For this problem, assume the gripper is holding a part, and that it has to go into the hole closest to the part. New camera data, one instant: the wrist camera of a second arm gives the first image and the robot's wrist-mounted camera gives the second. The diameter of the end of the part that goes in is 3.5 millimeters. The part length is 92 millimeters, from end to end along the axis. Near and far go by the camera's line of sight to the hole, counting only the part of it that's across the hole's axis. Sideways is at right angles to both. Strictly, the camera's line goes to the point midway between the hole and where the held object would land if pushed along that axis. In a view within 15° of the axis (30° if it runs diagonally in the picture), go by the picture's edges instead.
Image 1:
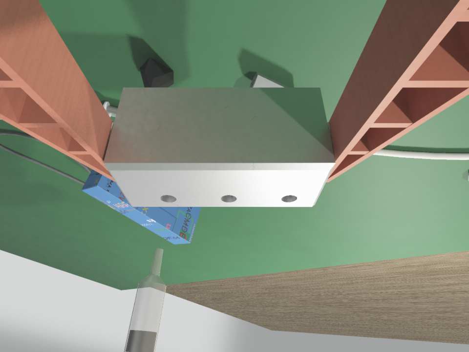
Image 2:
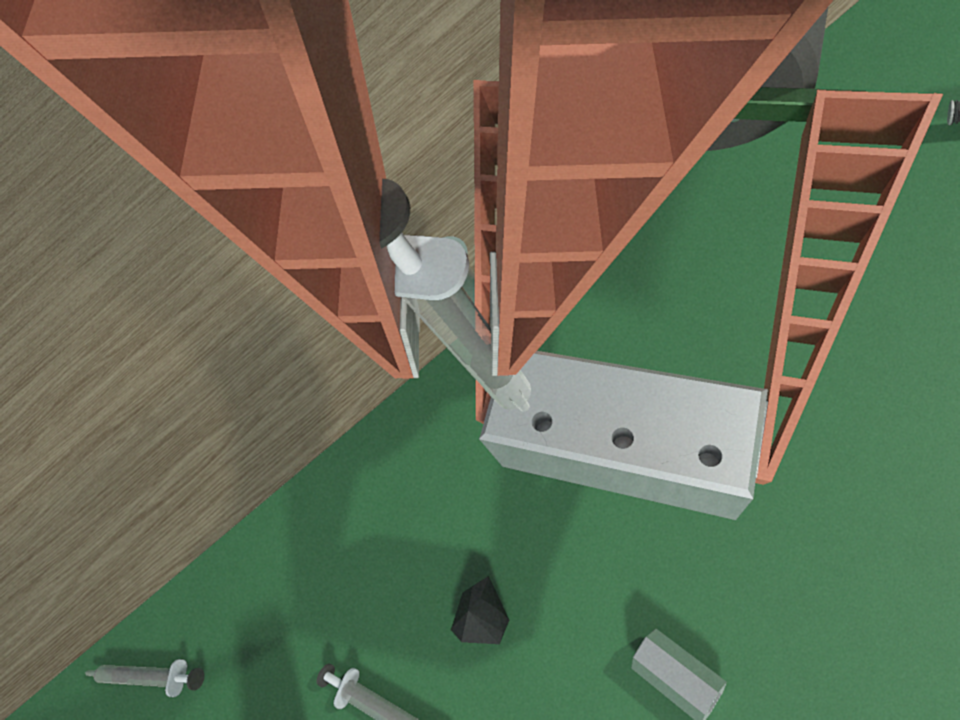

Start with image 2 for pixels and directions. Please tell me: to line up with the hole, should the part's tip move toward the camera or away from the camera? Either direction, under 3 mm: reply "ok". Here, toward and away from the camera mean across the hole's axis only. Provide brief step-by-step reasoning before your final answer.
Image 2: tip at (524, 406), hole at (541, 421)
Image 1: tip at (159, 249), hole at (168, 198)
Let g be the gap along the axis, d the offset away from image 2's camera, and s the offset to the right in image 2
s ≈ -2.5 mm
In image 2 it looks 5.7 mm out along the axis: 0.33 g + 0.95 d + 0.02 s = 5.7
In image 1 it looks 18.7 mm out along the axis: 0.89 g - 0.27 d - 0.36 s = 18.7
Solving: g = 19.8 mm, d = -0.8 mm
=> ok

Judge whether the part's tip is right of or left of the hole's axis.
left
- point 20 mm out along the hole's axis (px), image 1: (162, 248)
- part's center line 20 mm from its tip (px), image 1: (148, 307)
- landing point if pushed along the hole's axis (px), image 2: (535, 427)
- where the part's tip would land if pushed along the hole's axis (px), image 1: (165, 201)
